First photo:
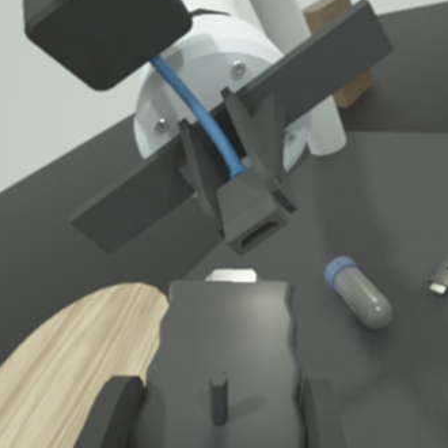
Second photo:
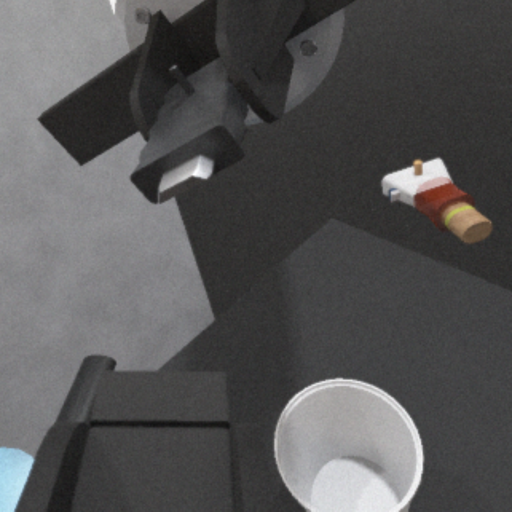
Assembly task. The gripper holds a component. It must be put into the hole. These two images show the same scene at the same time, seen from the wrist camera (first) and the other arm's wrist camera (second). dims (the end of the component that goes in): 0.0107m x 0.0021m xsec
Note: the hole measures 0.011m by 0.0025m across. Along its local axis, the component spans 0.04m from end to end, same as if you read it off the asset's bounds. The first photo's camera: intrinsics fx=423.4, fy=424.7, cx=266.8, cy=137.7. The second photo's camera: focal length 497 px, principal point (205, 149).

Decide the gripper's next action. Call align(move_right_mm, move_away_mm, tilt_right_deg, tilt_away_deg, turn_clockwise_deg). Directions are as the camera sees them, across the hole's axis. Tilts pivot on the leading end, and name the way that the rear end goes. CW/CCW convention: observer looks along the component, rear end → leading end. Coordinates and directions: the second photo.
align(0.3, 14.6, -6, 10, -36)
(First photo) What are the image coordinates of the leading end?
(234, 274)
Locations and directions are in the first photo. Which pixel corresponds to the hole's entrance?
(258, 233)
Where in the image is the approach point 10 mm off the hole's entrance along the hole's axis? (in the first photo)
(266, 262)
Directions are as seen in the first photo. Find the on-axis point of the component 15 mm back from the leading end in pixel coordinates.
(227, 346)
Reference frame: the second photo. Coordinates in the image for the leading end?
(179, 188)
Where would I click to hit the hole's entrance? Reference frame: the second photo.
(164, 388)
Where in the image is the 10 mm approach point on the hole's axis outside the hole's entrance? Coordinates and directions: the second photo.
(169, 328)
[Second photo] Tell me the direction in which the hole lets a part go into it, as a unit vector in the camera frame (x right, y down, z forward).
[0.01, 0.38, -0.92]
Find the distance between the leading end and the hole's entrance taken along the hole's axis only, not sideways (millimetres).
24.2
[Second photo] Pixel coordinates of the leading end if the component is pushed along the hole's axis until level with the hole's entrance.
(170, 289)
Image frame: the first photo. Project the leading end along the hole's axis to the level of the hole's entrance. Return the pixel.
(219, 197)
